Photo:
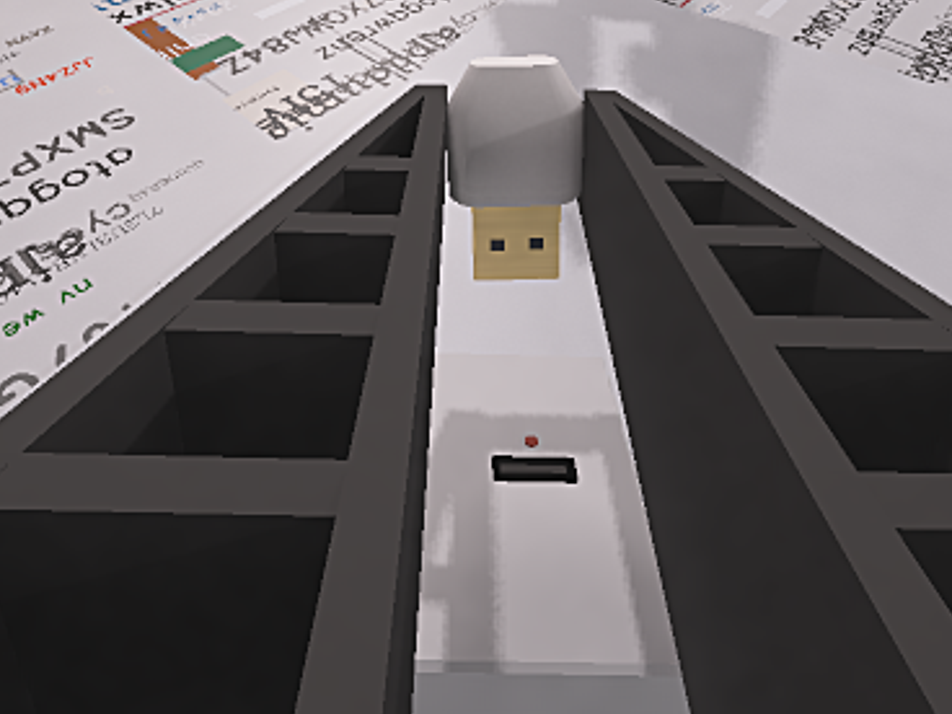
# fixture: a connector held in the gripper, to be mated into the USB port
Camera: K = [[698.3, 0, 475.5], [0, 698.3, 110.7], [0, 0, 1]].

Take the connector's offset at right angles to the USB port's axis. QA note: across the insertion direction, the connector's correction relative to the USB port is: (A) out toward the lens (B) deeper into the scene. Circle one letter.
A
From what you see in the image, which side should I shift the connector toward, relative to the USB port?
The right
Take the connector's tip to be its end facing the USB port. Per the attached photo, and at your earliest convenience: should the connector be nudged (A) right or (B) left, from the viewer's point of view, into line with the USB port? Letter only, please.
A
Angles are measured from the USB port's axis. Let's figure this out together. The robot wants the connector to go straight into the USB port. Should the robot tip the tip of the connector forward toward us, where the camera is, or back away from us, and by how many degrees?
Forward toward us, 1.7 degrees.
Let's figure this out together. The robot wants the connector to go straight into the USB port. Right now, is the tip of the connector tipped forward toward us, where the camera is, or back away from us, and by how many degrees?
Back away from us, 1.7 degrees.
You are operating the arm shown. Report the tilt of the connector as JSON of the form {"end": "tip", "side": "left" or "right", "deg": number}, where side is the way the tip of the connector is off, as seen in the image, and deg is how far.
{"end": "tip", "side": "right", "deg": 3.5}
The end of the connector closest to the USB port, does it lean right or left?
It leans right.
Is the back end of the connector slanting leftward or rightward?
It slants leftward.
